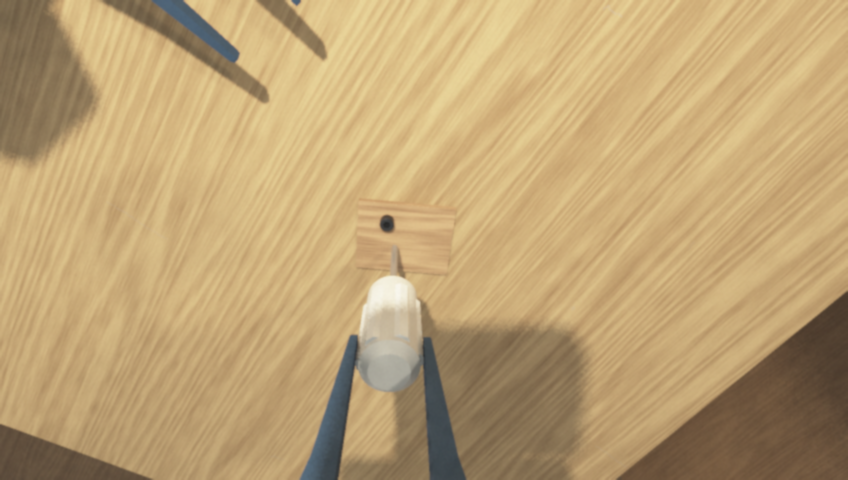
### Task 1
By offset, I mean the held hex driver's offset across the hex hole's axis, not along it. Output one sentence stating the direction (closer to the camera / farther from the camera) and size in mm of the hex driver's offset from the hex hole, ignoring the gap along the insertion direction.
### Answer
The hex driver is 11.0 mm farther from the camera.
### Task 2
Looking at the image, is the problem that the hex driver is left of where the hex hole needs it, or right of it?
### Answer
It's right of it.
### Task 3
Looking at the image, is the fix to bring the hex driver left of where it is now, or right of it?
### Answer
The fix is to bring it left.
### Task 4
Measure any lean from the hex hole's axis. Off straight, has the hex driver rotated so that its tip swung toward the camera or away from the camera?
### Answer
Away from the camera
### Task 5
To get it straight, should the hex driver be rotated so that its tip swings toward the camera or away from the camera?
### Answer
Toward the camera
